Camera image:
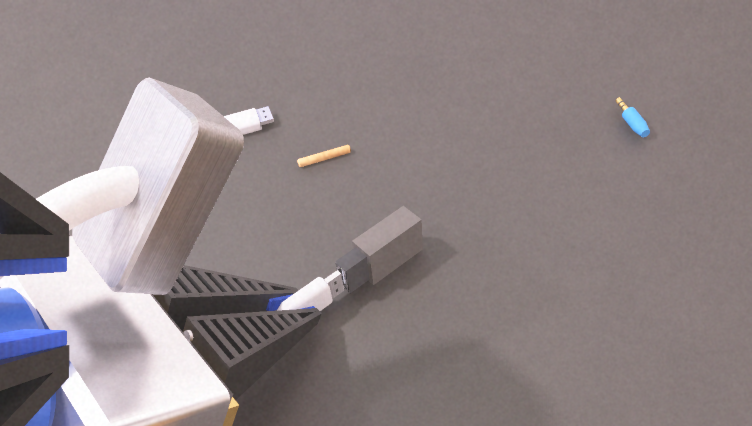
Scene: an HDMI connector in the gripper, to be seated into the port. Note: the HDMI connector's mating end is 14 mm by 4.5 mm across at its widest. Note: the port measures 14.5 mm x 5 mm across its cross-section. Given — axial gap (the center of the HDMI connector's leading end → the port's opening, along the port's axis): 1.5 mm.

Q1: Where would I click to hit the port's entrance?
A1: (342, 277)

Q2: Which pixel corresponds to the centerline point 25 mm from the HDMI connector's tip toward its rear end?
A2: (300, 307)

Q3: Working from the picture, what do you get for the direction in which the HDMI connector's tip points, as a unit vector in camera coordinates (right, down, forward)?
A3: [0.76, -0.53, 0.37]

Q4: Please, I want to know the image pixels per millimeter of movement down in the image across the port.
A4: 2.0

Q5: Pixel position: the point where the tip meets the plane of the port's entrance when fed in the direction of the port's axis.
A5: (342, 277)

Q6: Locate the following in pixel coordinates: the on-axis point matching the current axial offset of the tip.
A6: (340, 279)

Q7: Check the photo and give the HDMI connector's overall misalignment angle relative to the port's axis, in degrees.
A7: 0.1°
